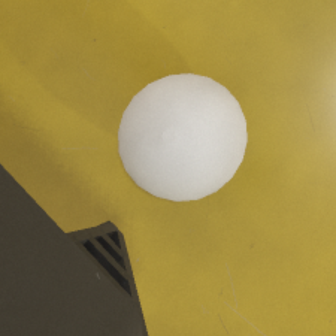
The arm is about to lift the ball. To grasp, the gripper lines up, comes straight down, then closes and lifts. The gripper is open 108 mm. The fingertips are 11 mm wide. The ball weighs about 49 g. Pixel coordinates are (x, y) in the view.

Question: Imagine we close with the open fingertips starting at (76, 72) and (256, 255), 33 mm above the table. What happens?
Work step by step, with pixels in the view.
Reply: Way in: clear.
The fingers overlap it by 20 mm from their tips.
Width at the pads: 48 mm
Once gripped, the pads press on it about 20° from head-on.
Weight: about 49 g
Center of mass: (184, 136), 12 mm horizontally from the middle of where it's gripped
The pads can hold that.
Answer: It's held firmly, and lifts cleanly.
